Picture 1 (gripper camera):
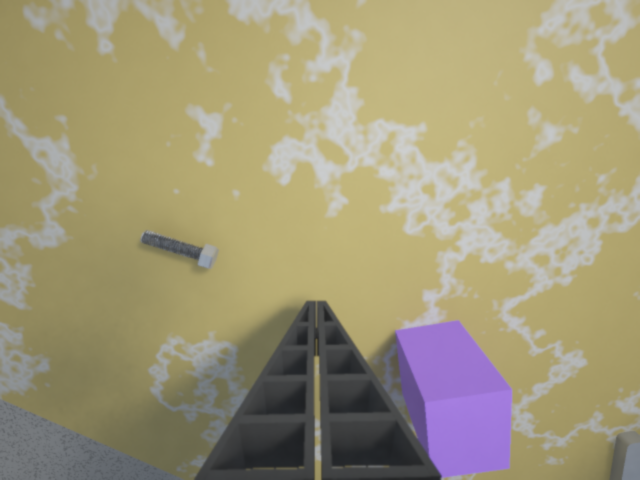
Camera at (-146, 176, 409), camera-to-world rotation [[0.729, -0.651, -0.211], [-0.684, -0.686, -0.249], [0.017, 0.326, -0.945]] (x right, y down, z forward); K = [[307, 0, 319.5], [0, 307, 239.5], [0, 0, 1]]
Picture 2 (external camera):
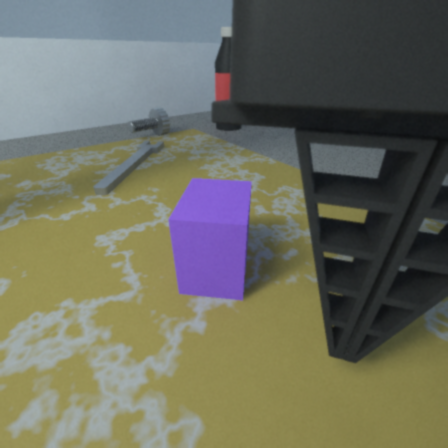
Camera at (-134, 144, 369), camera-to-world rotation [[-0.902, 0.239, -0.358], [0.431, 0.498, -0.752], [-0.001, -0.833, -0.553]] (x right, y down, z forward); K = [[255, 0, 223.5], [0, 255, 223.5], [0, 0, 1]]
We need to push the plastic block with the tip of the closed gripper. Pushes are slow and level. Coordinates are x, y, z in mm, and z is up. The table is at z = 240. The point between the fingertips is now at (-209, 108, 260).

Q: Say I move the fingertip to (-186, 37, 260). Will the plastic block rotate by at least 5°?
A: Yes

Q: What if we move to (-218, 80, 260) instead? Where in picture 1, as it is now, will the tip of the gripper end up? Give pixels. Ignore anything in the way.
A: (338, 348)

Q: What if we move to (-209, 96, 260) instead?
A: (330, 322)

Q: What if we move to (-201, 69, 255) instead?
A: (370, 338)

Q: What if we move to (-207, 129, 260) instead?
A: (291, 281)
